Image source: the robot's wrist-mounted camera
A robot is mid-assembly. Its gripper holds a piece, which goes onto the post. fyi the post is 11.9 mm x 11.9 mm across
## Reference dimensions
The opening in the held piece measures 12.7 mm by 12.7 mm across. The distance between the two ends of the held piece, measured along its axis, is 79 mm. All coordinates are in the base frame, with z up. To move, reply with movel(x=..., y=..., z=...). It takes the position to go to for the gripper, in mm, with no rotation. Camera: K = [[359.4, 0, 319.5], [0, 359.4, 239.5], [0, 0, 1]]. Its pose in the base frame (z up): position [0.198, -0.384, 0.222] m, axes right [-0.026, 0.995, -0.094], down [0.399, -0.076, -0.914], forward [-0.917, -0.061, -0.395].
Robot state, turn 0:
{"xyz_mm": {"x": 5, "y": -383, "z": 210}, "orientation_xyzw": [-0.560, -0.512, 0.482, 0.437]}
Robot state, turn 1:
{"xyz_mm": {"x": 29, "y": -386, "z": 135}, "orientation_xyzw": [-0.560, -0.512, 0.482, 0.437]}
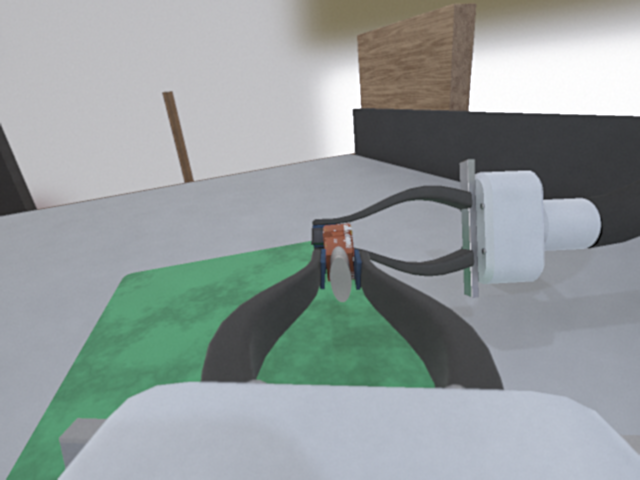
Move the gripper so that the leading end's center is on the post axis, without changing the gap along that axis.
movel(x=28, y=-399, z=137)
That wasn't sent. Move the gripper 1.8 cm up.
movel(x=29, y=-386, z=153)
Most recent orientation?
[-0.560, -0.512, 0.482, 0.437]
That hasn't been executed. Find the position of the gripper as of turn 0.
{"x": 5, "y": -383, "z": 210}
